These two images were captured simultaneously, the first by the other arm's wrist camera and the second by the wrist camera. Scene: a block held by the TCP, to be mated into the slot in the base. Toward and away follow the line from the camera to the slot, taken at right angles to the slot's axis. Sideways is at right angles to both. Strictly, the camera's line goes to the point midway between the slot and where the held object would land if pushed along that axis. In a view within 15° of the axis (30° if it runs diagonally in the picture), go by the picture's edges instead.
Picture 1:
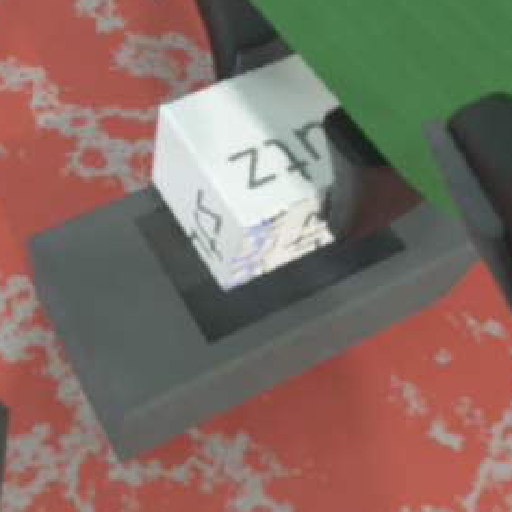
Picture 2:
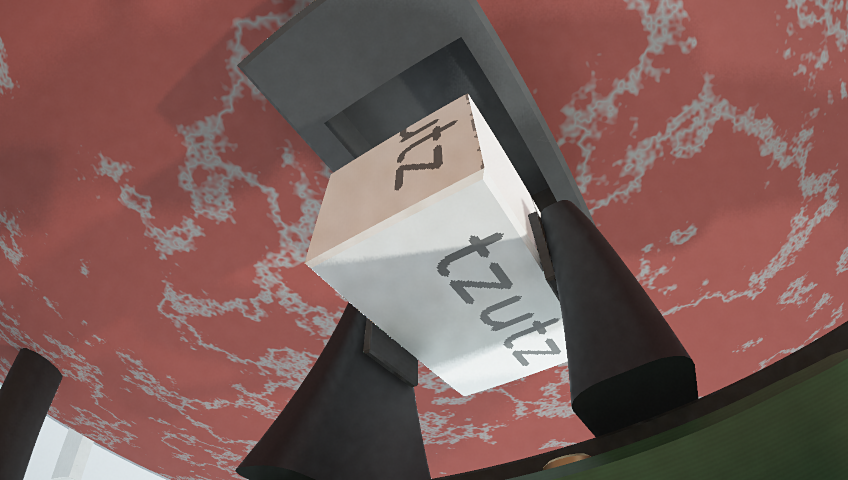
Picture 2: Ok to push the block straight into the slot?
Yes. It's lined up and straight, so push it straight in.
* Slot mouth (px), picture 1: (268, 233)
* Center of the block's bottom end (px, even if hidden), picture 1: (283, 191)
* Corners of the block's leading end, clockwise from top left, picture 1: (157, 182), (333, 109), (410, 200), (225, 287)
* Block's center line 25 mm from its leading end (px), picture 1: (307, 128)
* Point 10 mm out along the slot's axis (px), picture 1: (275, 214)
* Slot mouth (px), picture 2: (453, 169)
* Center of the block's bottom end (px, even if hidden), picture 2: (462, 220)
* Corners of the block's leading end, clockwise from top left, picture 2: (337, 173), (465, 97), (563, 260), (458, 305)
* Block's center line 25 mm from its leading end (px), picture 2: (470, 301)
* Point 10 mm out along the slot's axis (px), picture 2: (455, 190)
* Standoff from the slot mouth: 21.5 mm
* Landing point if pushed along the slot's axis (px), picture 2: (456, 170)
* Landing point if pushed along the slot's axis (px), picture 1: (266, 235)
